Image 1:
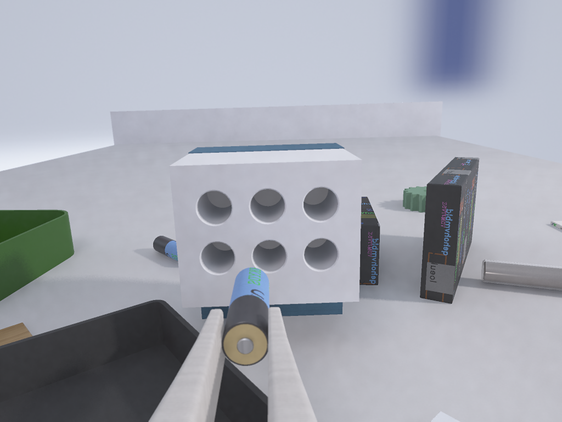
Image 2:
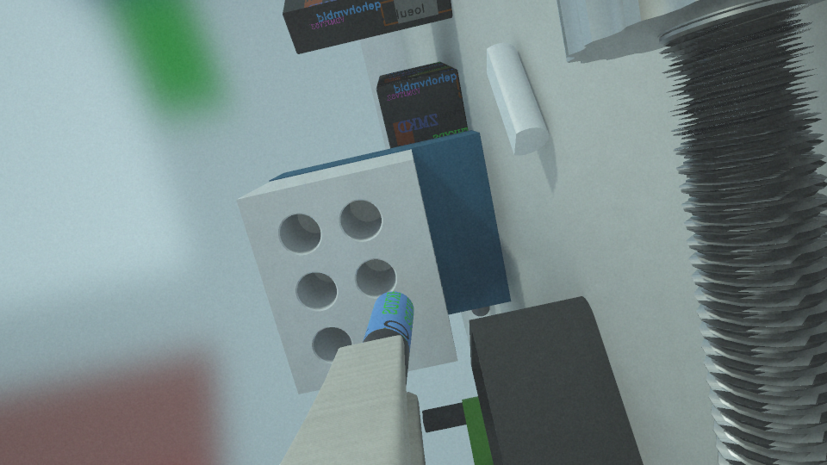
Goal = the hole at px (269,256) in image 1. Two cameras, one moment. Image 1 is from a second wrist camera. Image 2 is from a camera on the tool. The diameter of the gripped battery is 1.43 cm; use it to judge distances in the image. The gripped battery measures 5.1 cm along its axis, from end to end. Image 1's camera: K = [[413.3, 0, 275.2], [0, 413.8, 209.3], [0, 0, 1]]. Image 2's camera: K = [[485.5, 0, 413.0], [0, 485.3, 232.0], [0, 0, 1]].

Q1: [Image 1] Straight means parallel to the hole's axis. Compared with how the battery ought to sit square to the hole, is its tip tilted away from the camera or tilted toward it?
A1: Away from the camera
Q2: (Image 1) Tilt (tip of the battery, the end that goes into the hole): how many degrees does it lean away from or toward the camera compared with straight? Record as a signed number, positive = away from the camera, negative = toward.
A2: 3.5°
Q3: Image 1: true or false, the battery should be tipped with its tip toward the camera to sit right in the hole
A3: true
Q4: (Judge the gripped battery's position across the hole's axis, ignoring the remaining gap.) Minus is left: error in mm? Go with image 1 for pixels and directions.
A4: -6.9 mm
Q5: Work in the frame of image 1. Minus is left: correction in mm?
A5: 6.9 mm
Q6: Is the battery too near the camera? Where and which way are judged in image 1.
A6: No
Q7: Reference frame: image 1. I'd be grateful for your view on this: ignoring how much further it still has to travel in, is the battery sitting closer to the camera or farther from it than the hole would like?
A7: farther
